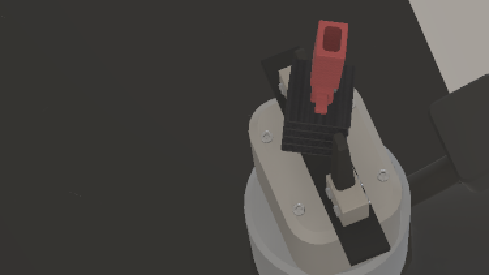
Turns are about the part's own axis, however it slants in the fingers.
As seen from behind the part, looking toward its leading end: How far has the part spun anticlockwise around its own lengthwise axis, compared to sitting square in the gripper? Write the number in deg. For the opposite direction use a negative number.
28.1
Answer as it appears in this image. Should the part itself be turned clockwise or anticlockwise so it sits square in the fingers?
anticlockwise
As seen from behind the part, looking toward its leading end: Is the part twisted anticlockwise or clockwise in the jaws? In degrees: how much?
anticlockwise, 28.1 deg
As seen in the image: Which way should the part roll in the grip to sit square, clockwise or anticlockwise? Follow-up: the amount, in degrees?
anticlockwise, 28.1 deg
